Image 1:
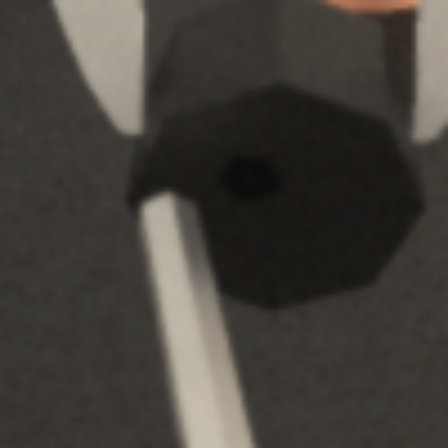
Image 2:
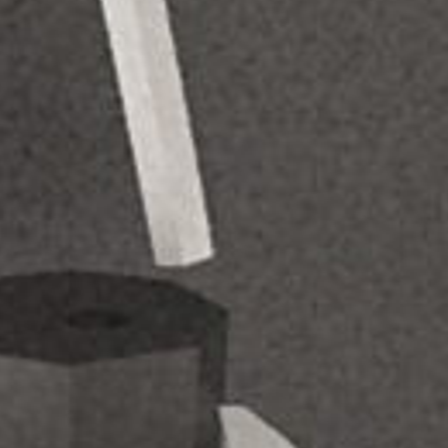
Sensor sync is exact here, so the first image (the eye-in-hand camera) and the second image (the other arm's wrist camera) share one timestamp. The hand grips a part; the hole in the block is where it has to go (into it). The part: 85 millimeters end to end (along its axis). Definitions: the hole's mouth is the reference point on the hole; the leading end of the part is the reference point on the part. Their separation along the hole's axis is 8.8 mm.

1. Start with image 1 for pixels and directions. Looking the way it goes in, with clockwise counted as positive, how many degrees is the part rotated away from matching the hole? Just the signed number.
-22
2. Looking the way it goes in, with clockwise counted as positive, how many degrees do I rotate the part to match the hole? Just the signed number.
+22
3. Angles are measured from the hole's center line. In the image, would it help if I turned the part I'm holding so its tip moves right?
Yes
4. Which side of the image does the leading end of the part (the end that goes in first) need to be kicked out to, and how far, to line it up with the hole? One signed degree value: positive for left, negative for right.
-12°
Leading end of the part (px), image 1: (167,216)
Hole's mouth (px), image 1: (251,179)
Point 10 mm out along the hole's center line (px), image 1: (249,224)
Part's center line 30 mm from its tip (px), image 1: (200,373)
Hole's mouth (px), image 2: (97,319)
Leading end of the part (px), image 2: (184,256)
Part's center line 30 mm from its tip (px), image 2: (140,30)
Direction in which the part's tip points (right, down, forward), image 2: [0.21, 0.94, 0.26]
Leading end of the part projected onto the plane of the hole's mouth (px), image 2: (182,319)
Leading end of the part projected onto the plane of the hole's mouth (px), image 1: (172,177)
